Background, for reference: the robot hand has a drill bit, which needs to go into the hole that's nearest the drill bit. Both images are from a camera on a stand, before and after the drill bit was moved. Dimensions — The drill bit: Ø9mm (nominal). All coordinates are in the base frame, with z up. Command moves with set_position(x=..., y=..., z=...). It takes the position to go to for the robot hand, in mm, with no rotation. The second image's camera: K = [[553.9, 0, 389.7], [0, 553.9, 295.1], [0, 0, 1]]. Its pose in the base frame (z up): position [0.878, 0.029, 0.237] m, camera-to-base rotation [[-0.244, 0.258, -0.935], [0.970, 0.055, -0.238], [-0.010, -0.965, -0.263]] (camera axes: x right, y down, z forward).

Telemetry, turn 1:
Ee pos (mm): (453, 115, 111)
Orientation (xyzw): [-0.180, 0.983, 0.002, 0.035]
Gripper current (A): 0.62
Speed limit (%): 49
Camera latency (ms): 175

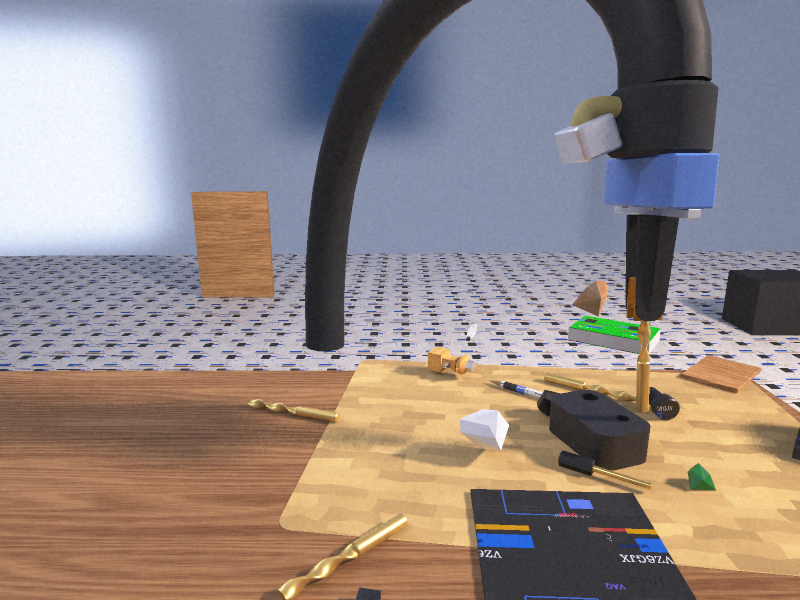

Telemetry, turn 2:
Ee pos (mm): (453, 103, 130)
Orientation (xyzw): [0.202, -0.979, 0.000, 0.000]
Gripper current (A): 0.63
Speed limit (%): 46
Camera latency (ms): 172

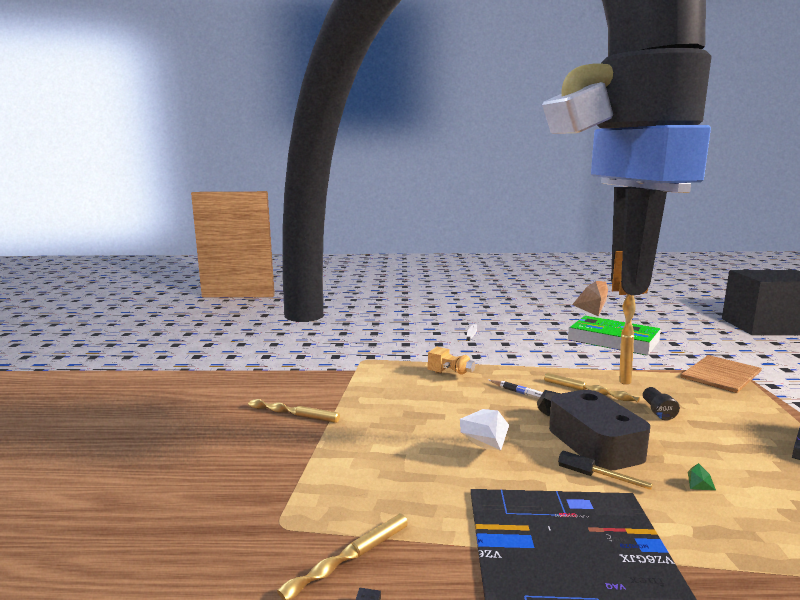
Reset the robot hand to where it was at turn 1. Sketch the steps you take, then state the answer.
Now at (453, 103, 130)
Move by (0, 12, -19)
x: 453 + 0 = 453
y: 103 + 12 = 115
z: 130 - 19 = 111
=> set_position(x=453, y=115, z=111)
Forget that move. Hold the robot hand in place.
set_position(x=453, y=103, z=130)
